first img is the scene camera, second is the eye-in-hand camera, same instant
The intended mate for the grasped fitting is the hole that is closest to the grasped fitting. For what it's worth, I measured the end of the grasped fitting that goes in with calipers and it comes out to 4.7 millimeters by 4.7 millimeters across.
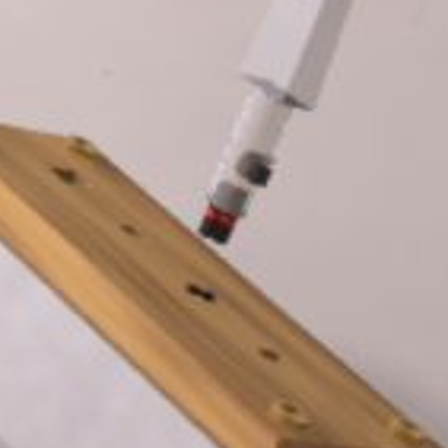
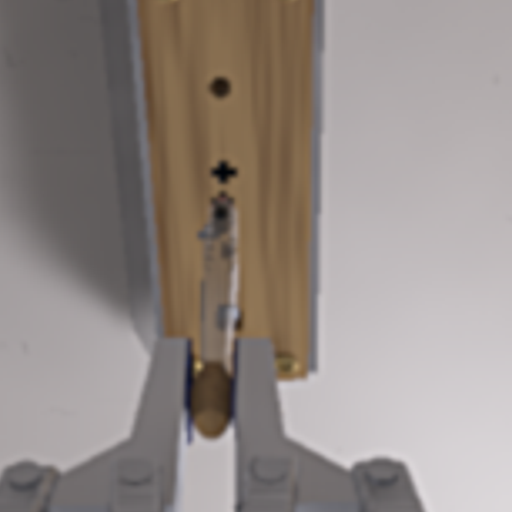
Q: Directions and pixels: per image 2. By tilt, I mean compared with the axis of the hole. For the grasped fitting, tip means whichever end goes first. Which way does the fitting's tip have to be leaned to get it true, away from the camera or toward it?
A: Away

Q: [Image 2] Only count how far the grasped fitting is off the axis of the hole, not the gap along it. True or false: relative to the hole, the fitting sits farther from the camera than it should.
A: True

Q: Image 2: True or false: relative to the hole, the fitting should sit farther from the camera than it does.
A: False

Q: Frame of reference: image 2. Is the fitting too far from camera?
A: Yes
